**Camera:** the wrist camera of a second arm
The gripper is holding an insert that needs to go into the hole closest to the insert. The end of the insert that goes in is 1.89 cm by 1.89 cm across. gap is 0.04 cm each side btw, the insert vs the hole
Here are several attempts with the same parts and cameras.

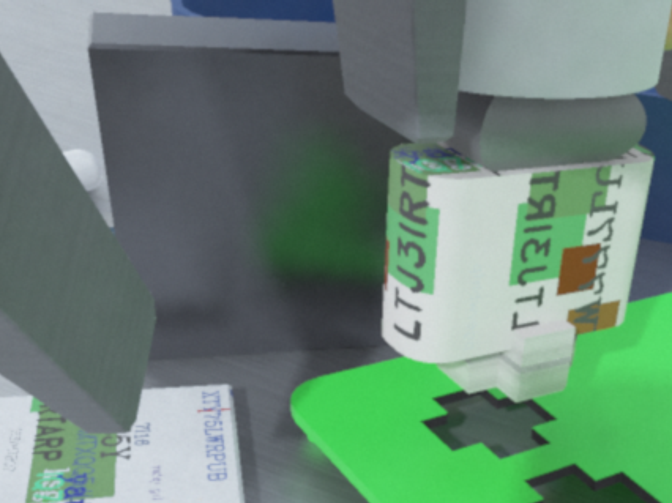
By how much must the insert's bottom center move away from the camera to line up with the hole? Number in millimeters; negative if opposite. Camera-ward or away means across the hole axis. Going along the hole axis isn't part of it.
2.2

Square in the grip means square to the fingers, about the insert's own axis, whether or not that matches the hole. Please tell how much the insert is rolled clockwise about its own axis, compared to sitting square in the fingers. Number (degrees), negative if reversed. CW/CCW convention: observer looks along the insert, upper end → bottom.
0.0

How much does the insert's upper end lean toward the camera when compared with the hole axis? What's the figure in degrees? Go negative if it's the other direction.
-1.2
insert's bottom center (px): (504, 368)
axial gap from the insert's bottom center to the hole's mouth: 10.7 mm

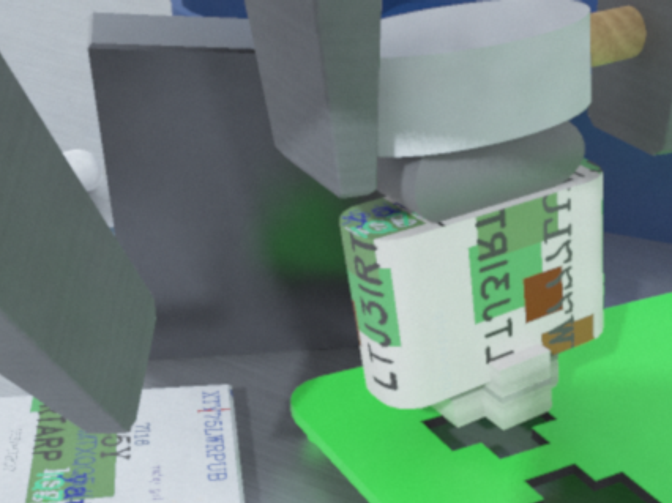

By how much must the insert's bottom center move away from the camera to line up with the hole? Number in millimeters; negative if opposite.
0.0

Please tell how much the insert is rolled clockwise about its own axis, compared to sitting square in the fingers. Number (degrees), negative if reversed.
0.0

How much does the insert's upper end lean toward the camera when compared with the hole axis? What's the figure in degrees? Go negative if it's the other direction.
1.6
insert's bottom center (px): (492, 394)
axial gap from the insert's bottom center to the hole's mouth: 4.6 mm

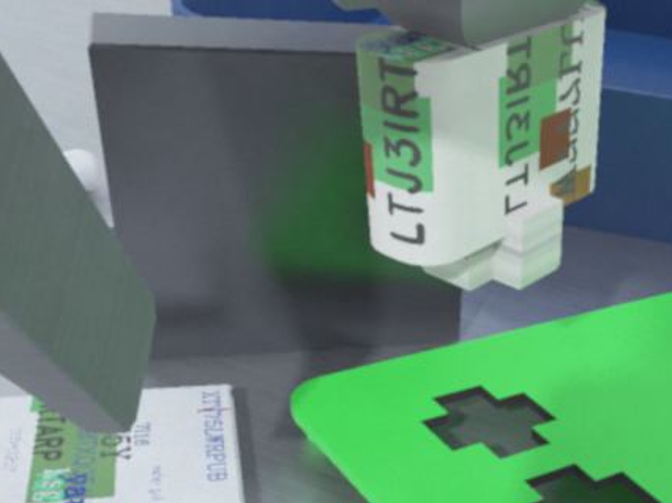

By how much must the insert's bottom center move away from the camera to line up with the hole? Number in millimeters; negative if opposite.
-2.6

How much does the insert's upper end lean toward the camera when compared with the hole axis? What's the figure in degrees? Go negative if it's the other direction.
3.2
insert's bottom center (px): (489, 259)
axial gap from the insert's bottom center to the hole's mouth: 25.7 mm

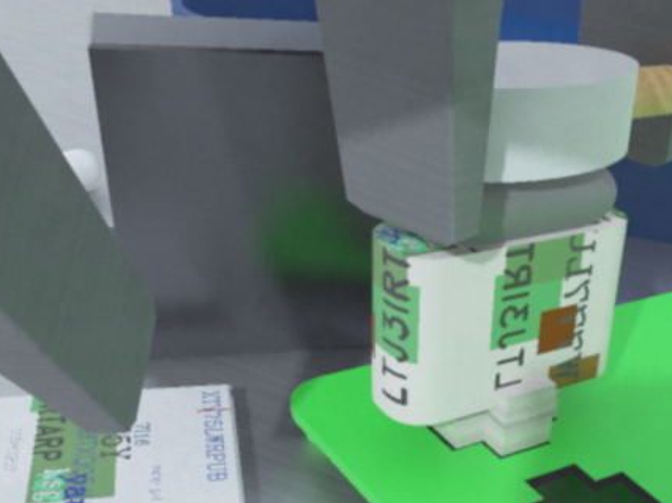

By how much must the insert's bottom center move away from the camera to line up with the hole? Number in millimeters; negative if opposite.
0.3

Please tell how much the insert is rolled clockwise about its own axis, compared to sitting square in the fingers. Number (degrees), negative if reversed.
17.0

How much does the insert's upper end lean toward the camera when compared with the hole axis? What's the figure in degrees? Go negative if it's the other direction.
0.1
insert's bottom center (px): (491, 420)
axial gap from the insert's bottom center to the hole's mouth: 0.2 mm

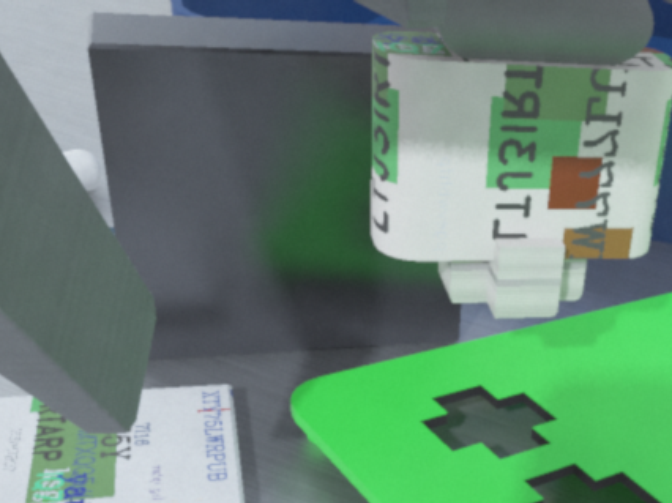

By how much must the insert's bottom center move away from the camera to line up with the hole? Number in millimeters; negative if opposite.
1.7

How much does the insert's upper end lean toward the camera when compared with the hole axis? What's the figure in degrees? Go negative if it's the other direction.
0.0
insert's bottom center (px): (509, 288)
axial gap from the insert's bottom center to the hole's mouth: 23.4 mm

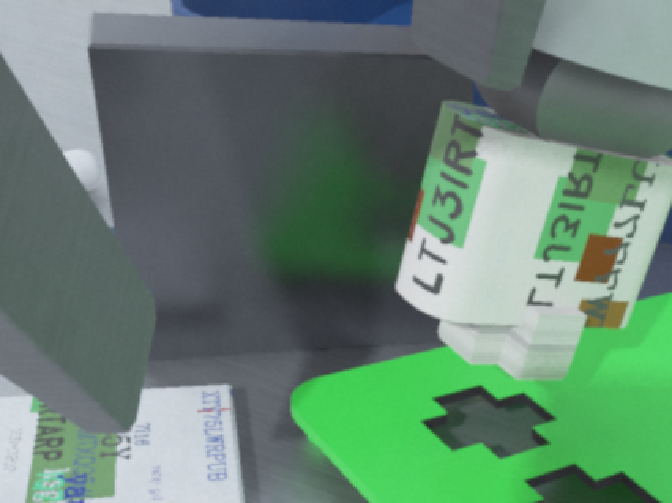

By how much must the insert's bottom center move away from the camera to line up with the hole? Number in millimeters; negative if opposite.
1.9

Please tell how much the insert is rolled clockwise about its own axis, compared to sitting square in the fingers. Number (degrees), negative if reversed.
0.0

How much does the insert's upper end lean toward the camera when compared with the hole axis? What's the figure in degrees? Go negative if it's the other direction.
-7.5
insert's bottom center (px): (504, 351)
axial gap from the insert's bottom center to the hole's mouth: 13.3 mm

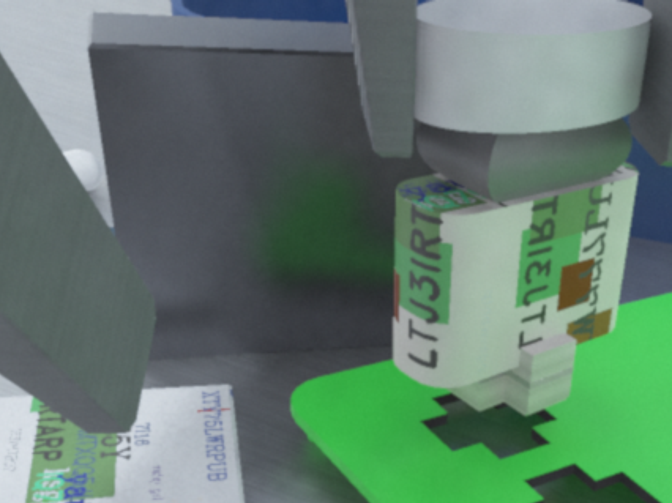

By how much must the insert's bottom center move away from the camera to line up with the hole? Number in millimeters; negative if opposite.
-1.9

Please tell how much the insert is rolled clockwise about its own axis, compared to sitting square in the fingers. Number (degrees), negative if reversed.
-30.4

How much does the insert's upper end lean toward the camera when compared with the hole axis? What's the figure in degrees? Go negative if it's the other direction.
0.0
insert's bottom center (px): (506, 382)
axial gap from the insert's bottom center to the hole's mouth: 6.0 mm

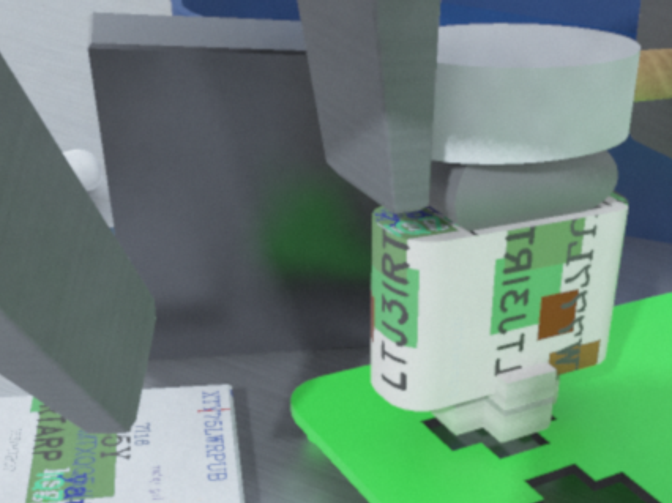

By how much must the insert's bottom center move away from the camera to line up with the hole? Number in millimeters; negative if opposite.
0.0

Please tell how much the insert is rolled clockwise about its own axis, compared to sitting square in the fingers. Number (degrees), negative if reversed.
0.0

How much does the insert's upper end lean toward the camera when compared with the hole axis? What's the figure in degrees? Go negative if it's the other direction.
0.0
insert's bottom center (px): (490, 407)
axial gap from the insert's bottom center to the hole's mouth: 2.4 mm
